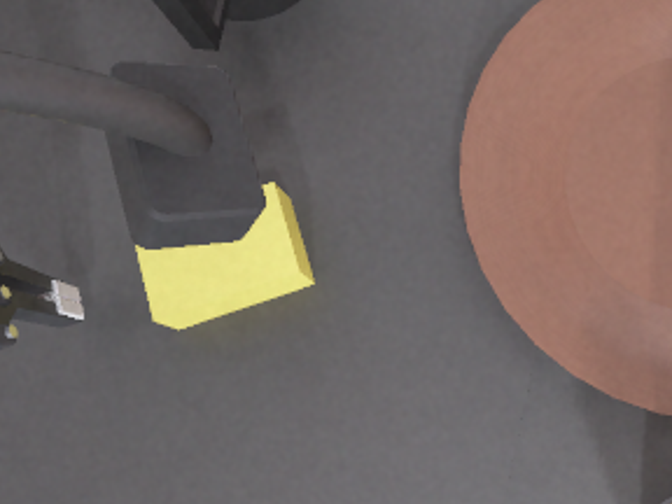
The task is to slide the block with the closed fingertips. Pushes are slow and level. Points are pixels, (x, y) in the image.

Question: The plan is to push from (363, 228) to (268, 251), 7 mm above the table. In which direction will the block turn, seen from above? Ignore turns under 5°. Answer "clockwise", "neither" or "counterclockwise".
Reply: neither
